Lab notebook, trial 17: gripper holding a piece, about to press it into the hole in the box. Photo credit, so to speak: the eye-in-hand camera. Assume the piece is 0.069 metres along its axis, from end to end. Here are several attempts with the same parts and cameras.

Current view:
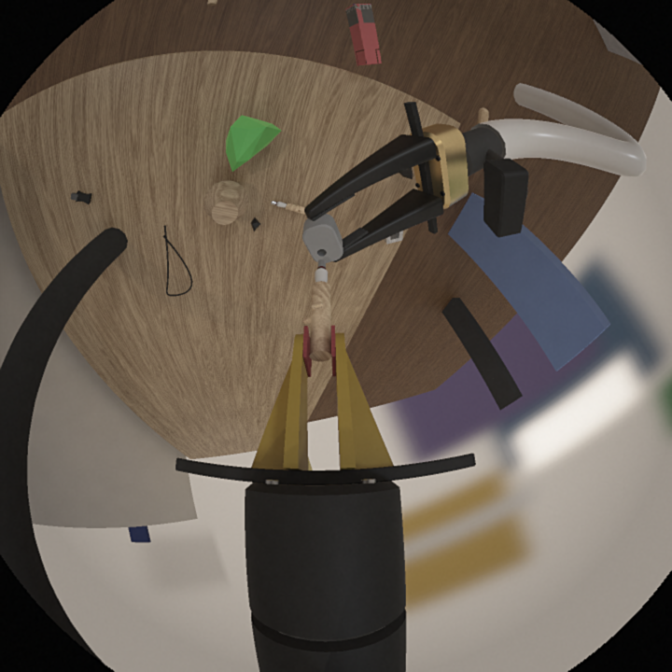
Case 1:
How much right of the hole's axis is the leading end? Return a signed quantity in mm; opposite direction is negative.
0

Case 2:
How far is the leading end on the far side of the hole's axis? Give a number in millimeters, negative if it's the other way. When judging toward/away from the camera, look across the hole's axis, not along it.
0

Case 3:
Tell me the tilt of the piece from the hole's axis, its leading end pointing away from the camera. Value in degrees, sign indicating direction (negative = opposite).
0
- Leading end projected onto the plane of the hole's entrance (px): (321, 253)

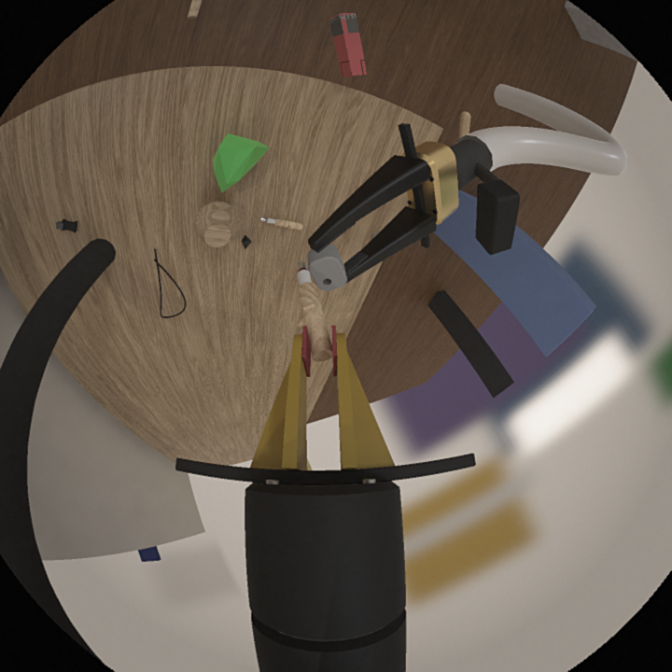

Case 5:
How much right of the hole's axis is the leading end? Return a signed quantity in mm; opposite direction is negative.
-17

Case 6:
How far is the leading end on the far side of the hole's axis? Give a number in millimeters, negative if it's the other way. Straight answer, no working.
-19

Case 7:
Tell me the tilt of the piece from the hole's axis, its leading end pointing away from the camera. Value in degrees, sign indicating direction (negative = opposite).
0
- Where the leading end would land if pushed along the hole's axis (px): (301, 263)

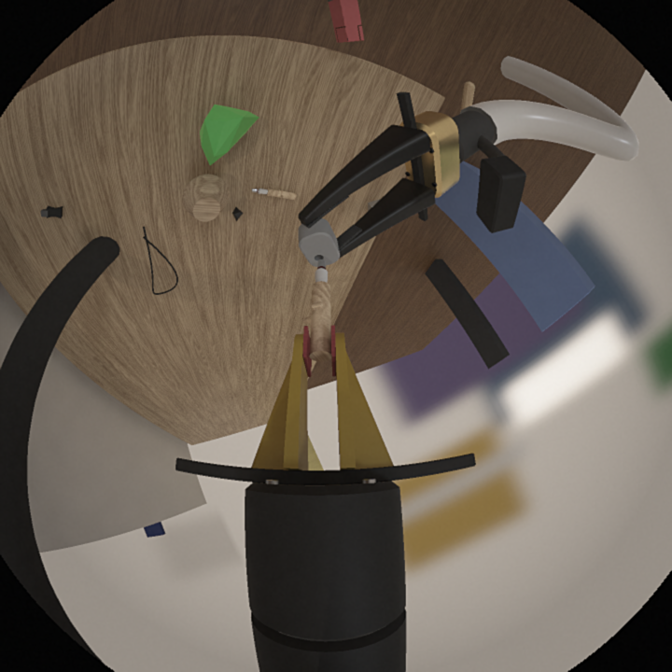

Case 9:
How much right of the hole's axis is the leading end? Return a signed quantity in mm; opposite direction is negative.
1

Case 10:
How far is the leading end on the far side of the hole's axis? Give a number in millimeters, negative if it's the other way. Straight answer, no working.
-3

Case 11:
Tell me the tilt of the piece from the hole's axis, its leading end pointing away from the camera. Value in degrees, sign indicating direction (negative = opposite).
8
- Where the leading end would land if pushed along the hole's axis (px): (320, 255)

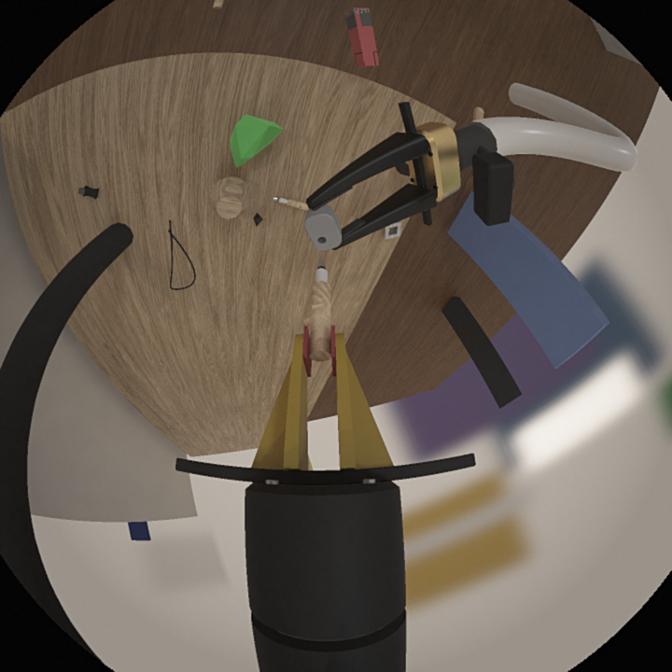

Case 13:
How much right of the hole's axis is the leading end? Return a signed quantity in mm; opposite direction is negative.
0

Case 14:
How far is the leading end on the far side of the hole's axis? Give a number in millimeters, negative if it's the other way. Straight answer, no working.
-1

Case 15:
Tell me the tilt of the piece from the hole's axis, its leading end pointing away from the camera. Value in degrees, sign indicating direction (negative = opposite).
0
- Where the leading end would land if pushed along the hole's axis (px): (322, 238)

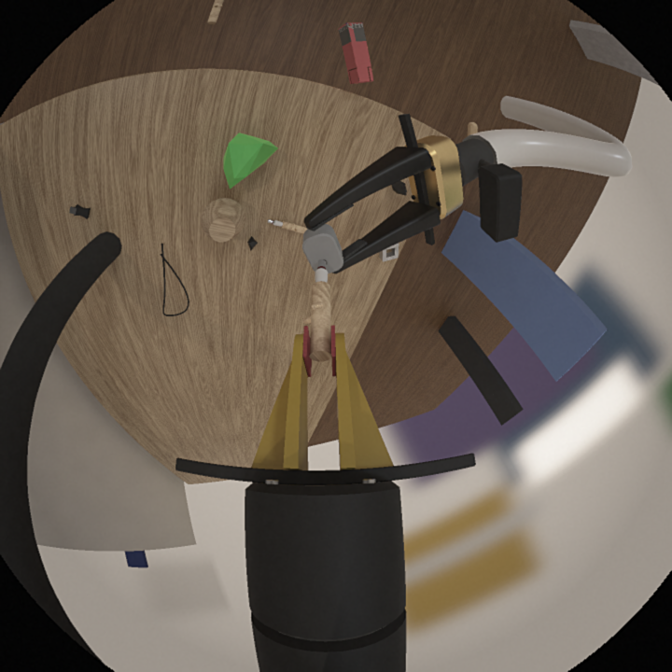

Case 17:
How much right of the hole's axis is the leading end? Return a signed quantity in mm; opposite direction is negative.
0

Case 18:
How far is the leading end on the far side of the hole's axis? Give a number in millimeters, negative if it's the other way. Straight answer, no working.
-4

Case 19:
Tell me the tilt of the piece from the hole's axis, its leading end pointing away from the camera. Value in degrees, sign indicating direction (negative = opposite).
-6
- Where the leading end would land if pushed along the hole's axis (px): (321, 258)
